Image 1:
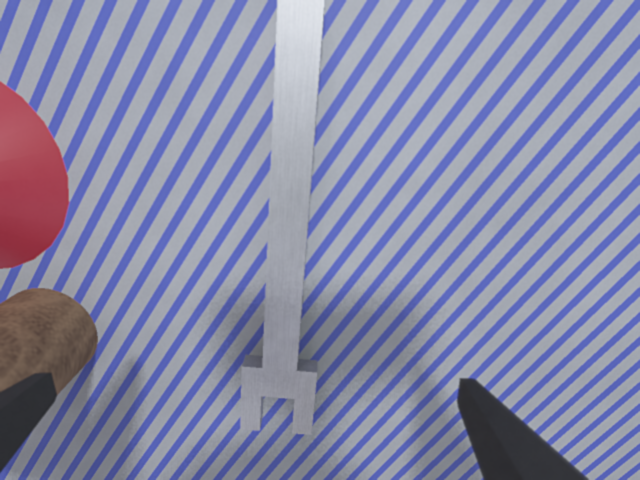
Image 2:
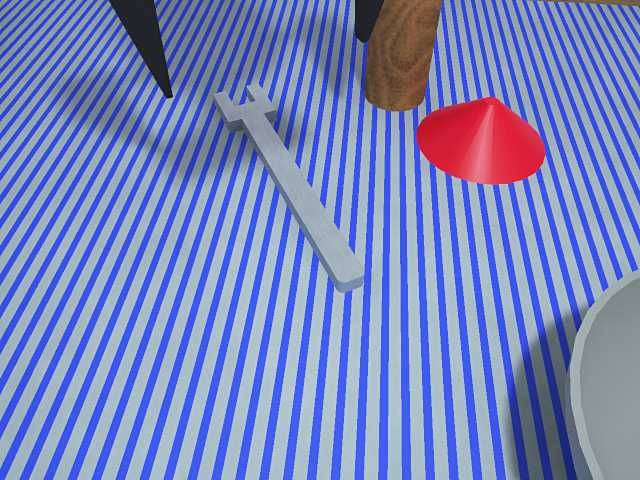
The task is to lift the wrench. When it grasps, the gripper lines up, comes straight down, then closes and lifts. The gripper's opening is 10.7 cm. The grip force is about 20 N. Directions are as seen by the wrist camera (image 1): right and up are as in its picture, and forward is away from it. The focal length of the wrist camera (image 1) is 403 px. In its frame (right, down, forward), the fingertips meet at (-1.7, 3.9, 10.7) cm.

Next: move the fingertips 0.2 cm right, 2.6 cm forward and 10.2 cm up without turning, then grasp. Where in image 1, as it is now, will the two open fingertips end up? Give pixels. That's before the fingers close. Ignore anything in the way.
(113, 48) and (437, 48)

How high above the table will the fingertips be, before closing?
0.5 cm

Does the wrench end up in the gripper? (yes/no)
yes
